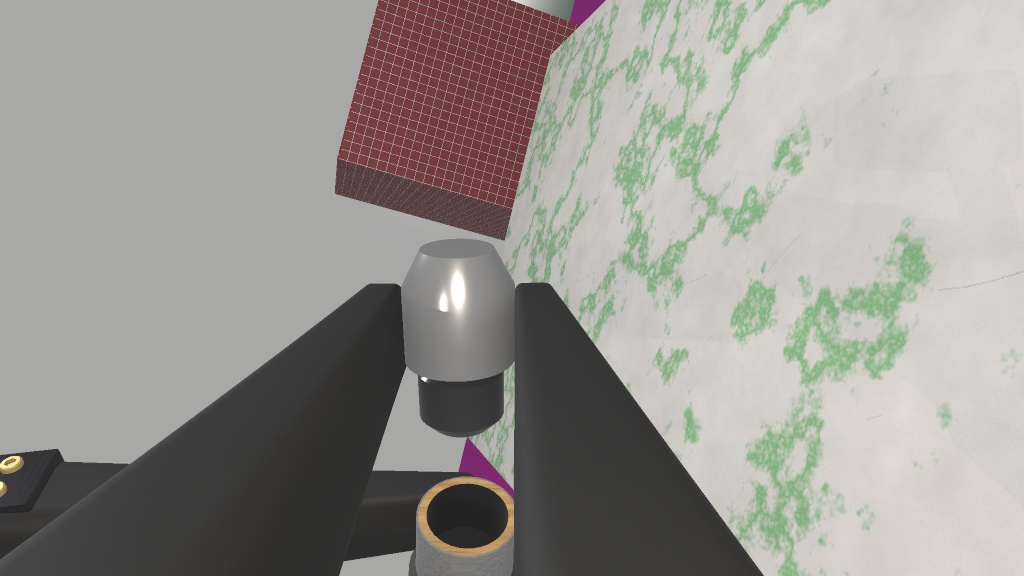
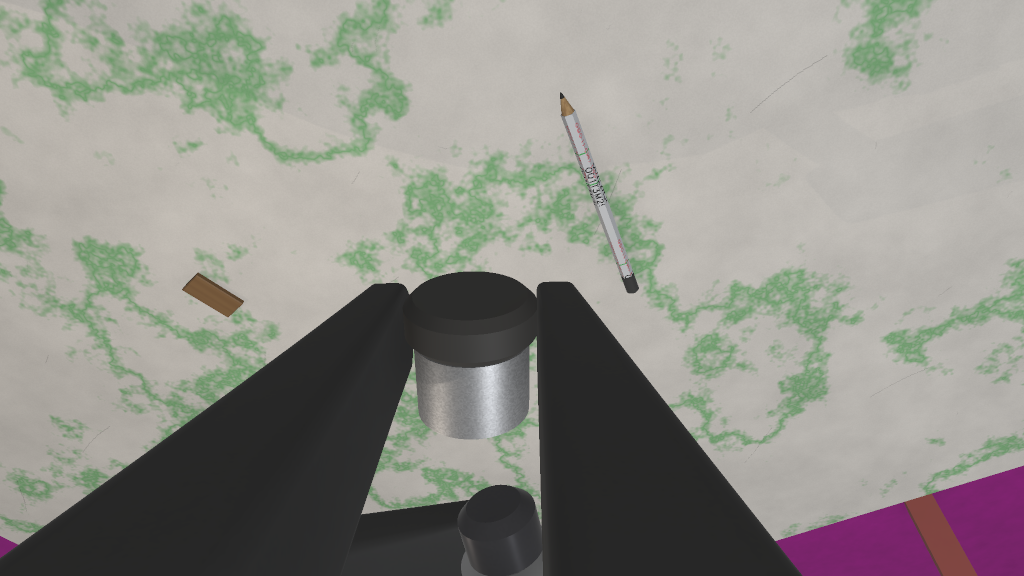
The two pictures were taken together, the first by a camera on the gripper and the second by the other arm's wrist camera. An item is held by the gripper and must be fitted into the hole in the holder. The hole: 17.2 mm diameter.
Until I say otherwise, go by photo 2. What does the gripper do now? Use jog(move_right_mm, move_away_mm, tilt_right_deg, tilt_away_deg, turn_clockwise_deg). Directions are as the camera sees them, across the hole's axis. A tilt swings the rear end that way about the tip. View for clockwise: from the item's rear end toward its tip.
jog(-3.3, 2.0, -13, 4, 0)
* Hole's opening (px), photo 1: (467, 514)
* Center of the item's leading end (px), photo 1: (462, 422)
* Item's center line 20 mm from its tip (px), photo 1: (459, 328)
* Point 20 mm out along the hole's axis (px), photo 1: (472, 443)
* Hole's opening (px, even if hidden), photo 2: (473, 405)
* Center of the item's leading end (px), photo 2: (493, 503)
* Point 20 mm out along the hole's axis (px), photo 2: (476, 487)
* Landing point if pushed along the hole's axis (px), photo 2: (491, 411)
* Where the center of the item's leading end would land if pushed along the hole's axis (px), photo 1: (458, 502)
